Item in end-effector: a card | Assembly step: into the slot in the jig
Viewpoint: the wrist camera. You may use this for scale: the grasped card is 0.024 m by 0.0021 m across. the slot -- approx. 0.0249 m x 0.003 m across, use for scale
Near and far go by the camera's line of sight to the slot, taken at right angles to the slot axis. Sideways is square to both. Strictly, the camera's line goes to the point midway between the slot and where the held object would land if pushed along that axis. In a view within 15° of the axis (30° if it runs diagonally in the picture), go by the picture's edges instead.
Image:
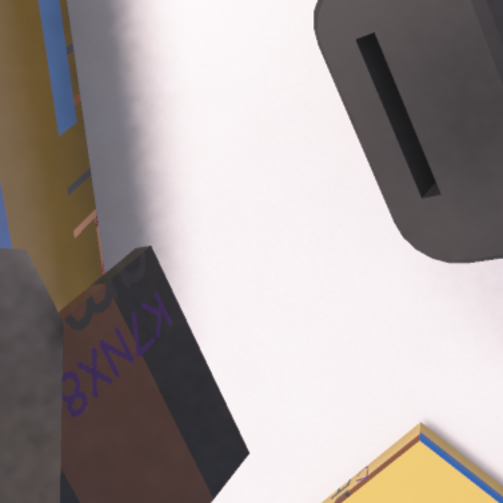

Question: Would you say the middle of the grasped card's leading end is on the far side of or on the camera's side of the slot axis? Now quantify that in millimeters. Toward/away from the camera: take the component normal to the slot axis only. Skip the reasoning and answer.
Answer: 0 mm
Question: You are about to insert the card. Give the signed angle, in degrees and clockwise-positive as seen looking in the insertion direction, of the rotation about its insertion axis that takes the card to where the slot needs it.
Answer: -2°
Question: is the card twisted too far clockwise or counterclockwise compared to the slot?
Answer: clockwise
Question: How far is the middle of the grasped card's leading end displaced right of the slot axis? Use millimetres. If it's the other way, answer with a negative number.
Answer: 2
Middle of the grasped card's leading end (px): (195, 352)
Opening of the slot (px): (398, 118)
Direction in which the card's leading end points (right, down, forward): [0.60, -0.48, 0.65]
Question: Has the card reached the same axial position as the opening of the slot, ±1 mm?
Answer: No
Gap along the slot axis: 55 mm
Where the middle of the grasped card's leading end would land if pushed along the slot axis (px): (408, 130)
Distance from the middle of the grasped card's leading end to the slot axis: 2 mm
